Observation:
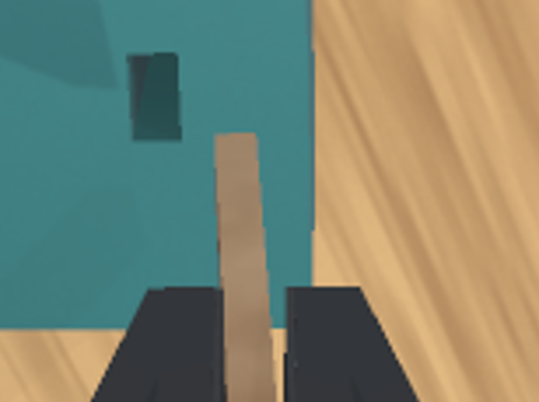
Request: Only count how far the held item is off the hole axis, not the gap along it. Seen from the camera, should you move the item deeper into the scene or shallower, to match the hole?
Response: Shallower
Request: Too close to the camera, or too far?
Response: Too far.
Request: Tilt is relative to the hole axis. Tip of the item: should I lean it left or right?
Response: Right.
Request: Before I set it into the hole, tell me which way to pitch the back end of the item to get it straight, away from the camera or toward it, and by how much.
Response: Toward the camera by 7°
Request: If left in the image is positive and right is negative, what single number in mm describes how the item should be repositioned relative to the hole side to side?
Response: +7 mm
